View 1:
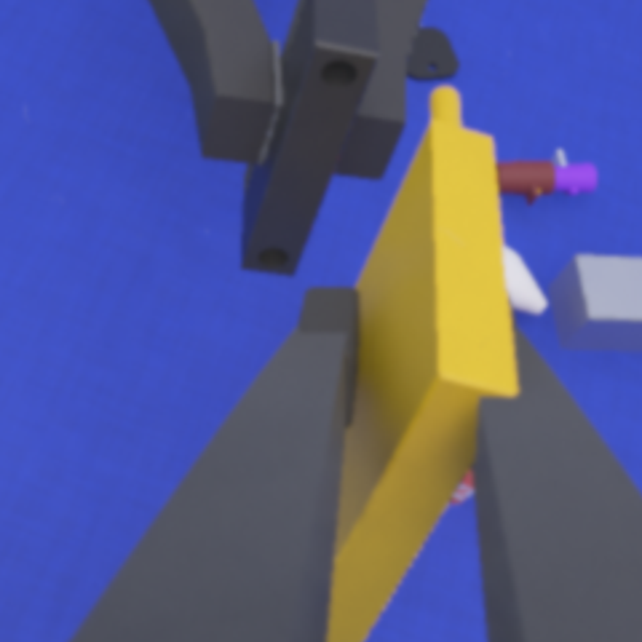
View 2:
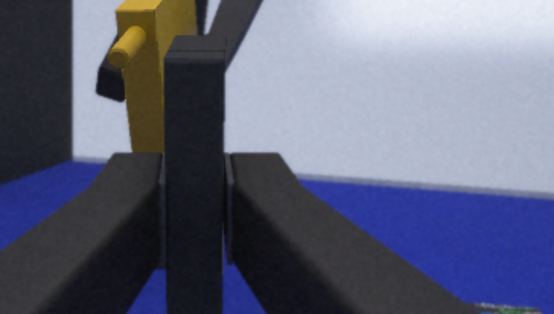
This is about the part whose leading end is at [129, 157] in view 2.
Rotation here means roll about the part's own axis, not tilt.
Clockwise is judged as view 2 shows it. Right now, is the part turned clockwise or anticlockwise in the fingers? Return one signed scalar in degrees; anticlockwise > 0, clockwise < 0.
+20

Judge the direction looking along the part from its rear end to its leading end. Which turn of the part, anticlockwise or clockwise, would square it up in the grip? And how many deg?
anticlockwise, 20 degrees
